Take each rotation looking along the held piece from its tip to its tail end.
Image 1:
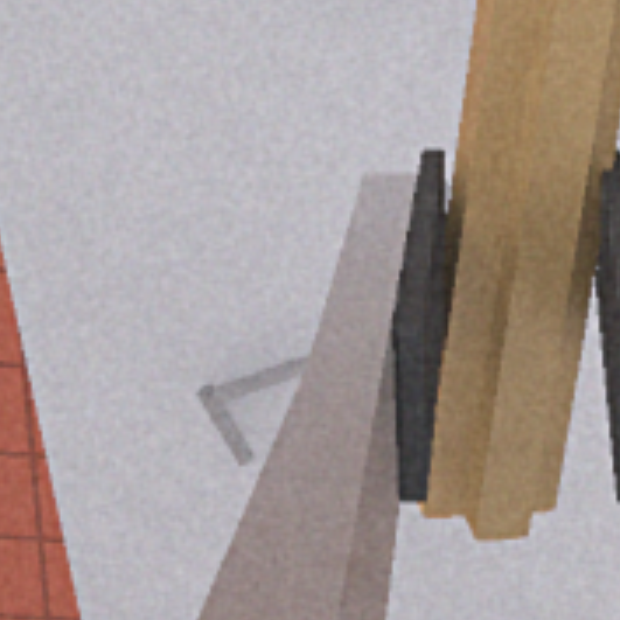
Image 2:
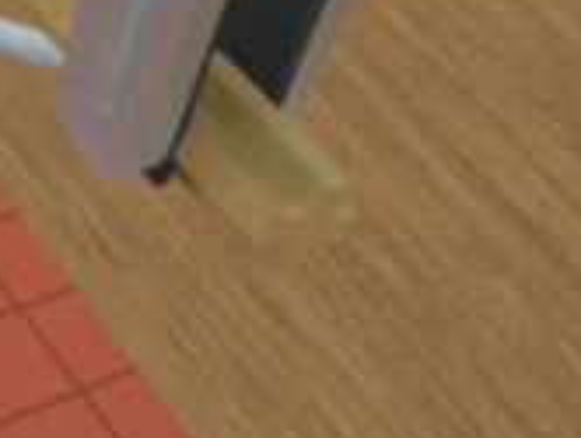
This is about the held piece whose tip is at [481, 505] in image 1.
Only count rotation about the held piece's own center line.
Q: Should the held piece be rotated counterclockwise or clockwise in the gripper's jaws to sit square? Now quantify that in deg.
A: 17° counterclockwise
